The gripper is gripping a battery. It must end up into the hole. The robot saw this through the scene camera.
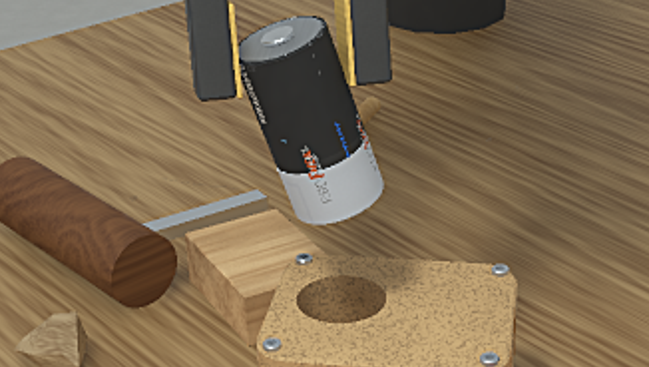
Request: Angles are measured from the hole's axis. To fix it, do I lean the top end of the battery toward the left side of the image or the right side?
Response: Right side

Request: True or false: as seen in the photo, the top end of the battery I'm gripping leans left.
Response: True

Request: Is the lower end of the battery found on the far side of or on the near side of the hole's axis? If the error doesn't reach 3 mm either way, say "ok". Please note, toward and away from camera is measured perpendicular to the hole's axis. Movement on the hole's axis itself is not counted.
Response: Near side

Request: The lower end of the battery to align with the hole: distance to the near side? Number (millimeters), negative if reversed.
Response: -4

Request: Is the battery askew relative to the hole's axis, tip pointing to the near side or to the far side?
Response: Far side

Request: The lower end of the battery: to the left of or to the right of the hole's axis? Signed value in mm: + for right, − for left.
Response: 0

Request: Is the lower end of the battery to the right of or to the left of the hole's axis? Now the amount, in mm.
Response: 0 mm
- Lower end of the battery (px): (339, 198)
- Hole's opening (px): (341, 298)
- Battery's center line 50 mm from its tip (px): (278, 38)
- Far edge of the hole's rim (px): (340, 275)
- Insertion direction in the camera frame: [0.02, 0.86, 0.51]
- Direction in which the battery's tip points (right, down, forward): [0.30, 0.80, 0.52]
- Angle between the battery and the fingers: 21°
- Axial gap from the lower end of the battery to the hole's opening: 35 mm
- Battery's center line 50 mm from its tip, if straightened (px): (333, 26)
